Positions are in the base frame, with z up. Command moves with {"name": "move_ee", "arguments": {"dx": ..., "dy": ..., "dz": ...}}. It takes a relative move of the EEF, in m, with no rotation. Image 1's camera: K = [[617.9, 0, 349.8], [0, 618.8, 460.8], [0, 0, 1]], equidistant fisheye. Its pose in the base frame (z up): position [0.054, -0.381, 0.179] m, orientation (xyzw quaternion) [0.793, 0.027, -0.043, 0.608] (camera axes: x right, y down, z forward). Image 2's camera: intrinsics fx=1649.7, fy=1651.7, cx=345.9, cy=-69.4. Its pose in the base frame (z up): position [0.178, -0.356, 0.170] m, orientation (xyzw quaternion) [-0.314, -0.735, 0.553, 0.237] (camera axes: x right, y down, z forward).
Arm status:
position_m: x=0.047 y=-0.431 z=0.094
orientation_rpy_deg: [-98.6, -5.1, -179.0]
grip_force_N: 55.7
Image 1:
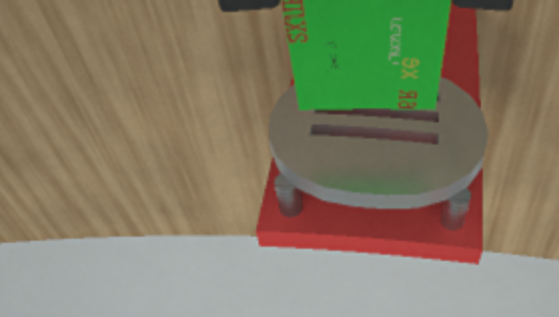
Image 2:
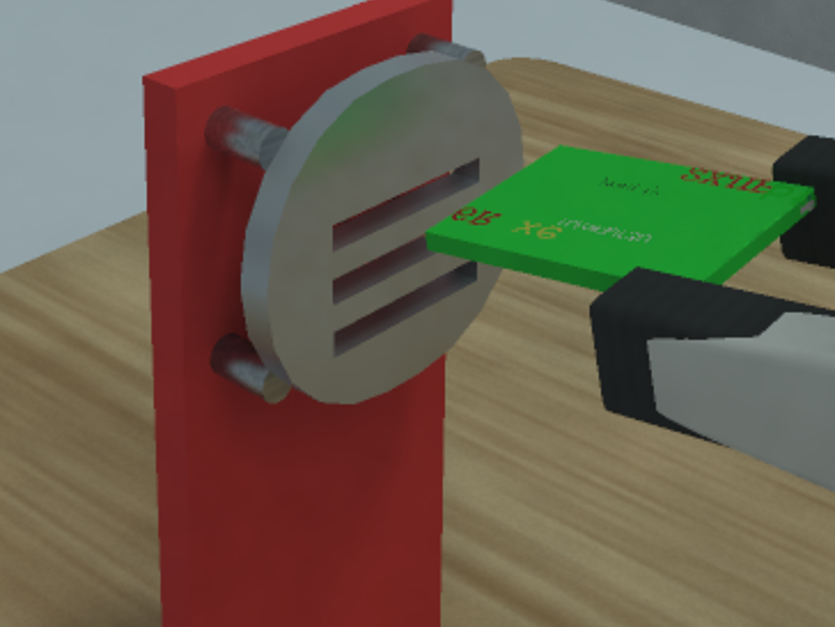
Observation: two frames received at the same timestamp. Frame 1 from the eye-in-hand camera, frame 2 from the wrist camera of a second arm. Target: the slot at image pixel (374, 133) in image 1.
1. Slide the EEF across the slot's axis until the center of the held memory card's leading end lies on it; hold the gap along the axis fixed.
{"name": "move_ee", "arguments": {"dx": 0.001, "dy": 0.000, "dz": -0.004}}

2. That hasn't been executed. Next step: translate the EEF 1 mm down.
{"name": "move_ee", "arguments": {"dx": 0.000, "dy": 0.000, "dz": -0.001}}
